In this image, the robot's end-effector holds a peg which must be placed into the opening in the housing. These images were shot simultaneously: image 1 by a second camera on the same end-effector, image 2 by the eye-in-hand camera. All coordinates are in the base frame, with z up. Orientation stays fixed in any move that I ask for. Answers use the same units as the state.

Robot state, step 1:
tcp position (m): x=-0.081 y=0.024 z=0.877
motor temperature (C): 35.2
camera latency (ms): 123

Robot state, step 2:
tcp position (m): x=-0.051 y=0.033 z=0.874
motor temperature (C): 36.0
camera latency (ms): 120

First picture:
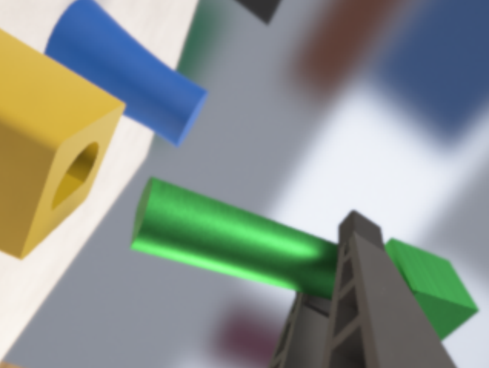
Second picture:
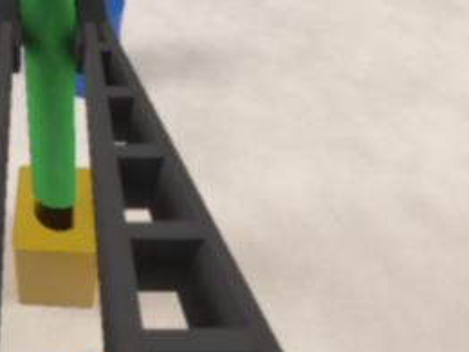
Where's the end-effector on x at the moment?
-0.051 m
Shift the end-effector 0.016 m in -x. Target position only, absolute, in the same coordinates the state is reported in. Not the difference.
x=-0.067 y=0.033 z=0.874
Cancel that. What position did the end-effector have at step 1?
x=-0.081 y=0.024 z=0.877
